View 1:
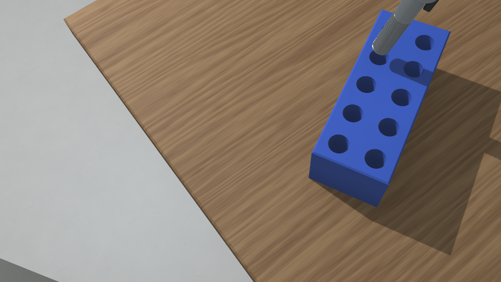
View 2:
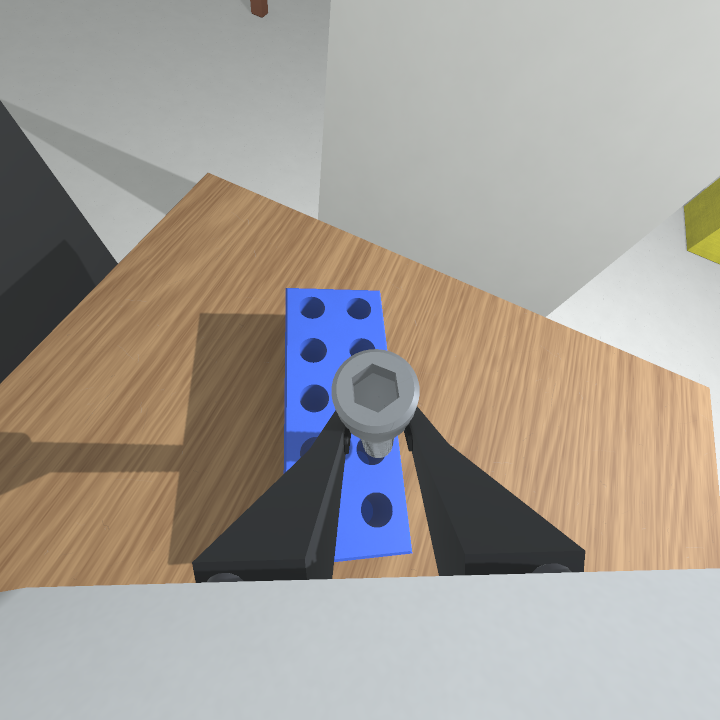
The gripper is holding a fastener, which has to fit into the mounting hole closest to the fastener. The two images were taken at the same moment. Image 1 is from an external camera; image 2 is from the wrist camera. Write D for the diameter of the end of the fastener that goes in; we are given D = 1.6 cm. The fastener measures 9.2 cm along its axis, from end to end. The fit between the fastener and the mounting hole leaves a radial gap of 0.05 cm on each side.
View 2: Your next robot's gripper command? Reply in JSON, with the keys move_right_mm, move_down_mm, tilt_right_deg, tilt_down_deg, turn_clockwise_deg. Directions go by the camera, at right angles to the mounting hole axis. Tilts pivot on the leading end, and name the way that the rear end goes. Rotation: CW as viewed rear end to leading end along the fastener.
{"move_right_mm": -0.9, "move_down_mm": 0.9, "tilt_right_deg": 12, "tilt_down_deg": -2, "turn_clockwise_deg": 0}
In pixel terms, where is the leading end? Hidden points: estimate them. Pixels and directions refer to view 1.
(380, 47)
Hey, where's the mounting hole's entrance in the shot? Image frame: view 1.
(379, 57)
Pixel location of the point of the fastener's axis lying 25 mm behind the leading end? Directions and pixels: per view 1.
(392, 31)
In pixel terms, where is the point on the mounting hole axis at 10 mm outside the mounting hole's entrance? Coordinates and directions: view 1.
(381, 50)
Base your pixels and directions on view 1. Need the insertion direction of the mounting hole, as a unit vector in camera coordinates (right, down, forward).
[0.07, 0.44, 0.90]
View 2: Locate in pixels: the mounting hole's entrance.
(371, 449)
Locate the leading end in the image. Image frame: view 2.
(378, 443)
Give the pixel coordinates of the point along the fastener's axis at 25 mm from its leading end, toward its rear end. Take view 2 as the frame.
(377, 434)
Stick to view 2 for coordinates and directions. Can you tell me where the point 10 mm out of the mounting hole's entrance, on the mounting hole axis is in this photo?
(374, 446)
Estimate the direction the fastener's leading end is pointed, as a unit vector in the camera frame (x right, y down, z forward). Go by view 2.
[0.06, 0.39, 0.92]
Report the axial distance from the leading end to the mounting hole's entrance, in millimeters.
14
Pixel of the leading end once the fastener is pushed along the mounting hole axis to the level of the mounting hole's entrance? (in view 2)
(372, 447)
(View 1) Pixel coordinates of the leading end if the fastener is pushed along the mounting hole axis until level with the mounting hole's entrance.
(377, 57)
